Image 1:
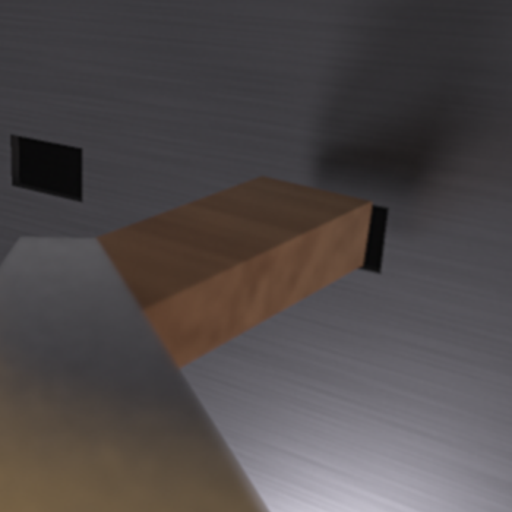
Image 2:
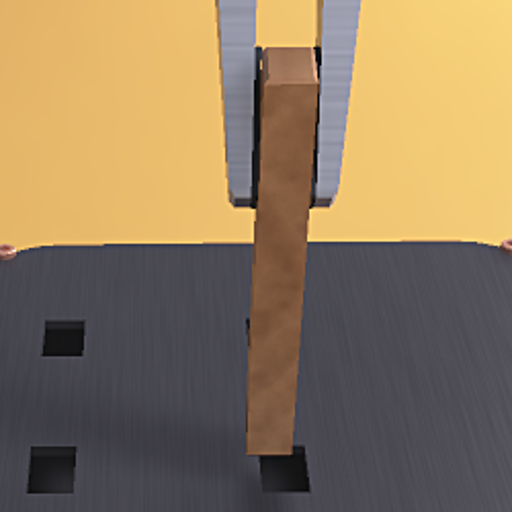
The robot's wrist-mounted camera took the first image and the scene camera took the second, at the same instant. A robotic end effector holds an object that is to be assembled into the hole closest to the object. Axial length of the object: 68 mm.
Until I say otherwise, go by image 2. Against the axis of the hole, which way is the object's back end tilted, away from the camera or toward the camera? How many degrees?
0°
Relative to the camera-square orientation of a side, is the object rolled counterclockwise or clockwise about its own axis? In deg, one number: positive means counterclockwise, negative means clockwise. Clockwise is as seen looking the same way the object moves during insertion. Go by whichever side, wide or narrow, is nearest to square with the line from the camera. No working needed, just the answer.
3
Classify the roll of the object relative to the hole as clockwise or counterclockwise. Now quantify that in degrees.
2° clockwise
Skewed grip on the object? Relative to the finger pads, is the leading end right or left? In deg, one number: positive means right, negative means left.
0
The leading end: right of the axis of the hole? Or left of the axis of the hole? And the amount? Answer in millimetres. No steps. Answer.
3.4 mm left
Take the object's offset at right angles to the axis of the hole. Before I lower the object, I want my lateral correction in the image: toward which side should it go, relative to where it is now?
The right.
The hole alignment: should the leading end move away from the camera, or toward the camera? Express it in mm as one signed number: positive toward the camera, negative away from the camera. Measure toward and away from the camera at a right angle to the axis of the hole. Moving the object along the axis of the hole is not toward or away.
0.8
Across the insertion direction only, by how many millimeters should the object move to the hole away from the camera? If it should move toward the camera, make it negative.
-0.8 mm
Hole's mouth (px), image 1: [328, 229]
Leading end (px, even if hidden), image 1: [313, 218]
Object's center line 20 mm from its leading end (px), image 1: [227, 258]
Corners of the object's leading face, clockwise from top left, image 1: [269, 180], [368, 204], [360, 257], [263, 231]
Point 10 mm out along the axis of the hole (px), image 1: [290, 247]
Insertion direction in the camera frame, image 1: [0.67, -0.29, 0.69]
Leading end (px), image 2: [267, 435]
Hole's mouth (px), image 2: [283, 468]
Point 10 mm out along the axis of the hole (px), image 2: [286, 422]
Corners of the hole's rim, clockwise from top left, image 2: [257, 445], [304, 445], [310, 492], [262, 492]
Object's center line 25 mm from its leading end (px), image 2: [275, 312]
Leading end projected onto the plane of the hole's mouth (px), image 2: [266, 465]
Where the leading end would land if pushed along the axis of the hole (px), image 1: [338, 207]
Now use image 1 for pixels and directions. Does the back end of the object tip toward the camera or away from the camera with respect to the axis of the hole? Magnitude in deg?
0°
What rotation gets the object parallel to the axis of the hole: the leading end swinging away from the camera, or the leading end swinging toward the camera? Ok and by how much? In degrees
0°
